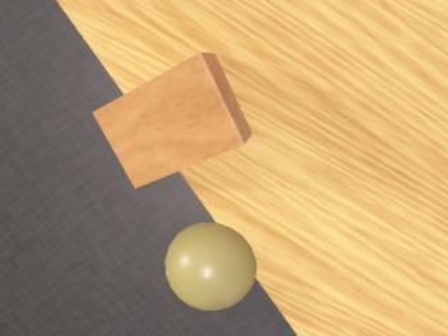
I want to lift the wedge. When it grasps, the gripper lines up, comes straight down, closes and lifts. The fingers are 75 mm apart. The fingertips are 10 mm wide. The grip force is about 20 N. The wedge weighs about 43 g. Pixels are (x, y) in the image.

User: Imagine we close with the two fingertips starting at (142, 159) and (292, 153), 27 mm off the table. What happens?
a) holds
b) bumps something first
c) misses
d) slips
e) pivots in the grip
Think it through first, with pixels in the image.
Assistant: Way in: clear.
The fingers overlap it by 12 mm from their tips.
They meet a corner or a slope.
That's too steep for friction to hold.
Answer: d
